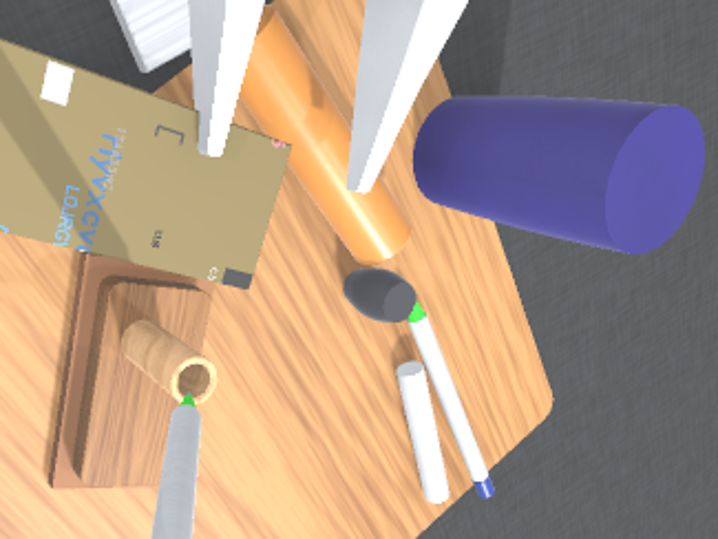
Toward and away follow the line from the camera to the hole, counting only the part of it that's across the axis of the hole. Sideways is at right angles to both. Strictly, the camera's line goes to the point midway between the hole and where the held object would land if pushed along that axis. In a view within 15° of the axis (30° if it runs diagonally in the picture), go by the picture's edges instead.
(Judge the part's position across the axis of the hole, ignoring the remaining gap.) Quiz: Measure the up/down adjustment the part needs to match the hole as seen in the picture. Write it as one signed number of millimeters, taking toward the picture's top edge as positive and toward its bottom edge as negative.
+3.8 mm
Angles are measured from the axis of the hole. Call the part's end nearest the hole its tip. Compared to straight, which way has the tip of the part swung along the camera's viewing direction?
Away from the camera
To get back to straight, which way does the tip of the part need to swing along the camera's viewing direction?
Toward the camera
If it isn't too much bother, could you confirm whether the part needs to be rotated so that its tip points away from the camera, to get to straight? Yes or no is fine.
No
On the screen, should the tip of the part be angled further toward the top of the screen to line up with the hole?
No
